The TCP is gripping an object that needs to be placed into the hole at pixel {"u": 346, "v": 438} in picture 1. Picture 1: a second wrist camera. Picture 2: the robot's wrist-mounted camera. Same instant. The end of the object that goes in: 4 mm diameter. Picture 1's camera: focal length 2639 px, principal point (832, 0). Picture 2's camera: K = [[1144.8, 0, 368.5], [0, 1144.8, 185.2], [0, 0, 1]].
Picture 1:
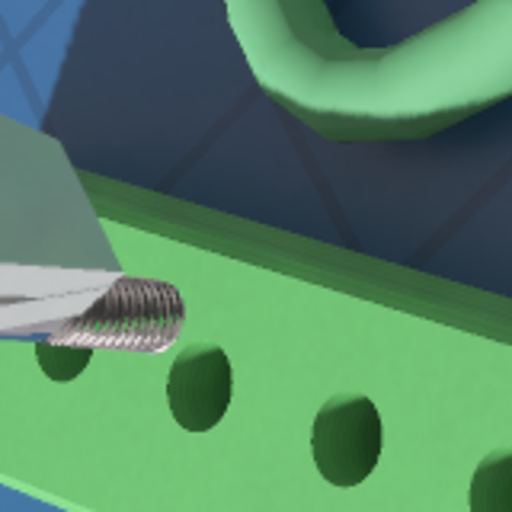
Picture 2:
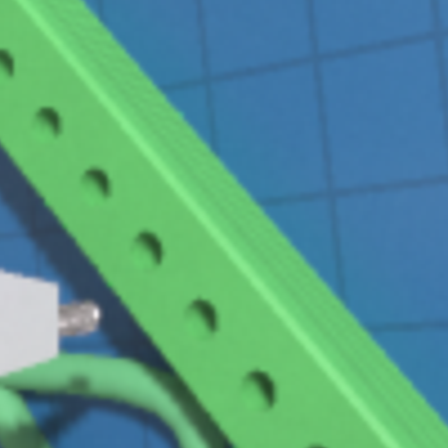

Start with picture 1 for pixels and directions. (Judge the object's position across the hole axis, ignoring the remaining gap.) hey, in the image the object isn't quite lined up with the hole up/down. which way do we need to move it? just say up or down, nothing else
down

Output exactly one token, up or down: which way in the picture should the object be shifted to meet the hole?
down

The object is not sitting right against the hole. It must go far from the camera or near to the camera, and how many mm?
Near to the camera, by 3.9 mm.
